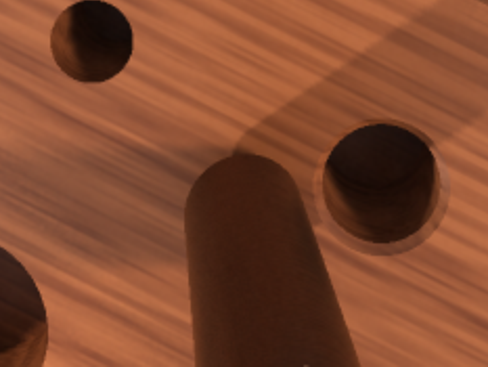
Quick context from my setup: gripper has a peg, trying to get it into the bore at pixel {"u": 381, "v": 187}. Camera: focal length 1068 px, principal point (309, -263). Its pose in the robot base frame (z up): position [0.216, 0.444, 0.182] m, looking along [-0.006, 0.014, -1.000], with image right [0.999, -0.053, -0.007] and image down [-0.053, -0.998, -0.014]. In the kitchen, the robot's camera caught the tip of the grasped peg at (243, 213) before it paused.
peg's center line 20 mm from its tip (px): (258, 282)
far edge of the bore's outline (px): (381, 247)
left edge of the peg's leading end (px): (183, 217)
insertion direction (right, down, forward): [0.01, 0.01, 1.00]
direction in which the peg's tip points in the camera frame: [-0.15, 0.02, 0.99]
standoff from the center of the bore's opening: 3 mm
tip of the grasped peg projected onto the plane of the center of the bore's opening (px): (245, 205)
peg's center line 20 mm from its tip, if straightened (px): (232, 284)
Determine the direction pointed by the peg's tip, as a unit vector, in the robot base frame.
[-0.16, 0.00, -0.99]
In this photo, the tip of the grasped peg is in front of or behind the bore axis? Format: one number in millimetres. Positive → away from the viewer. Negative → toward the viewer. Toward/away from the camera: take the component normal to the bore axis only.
3
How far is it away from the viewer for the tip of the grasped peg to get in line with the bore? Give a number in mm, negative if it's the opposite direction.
-3
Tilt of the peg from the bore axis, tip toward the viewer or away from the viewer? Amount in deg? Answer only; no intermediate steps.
1 degree away
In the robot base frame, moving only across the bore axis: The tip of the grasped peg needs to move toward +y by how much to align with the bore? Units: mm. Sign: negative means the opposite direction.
2
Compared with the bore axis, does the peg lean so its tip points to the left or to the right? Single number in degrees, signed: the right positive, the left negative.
-9
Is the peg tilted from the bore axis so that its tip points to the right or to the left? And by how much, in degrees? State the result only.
9 degrees left
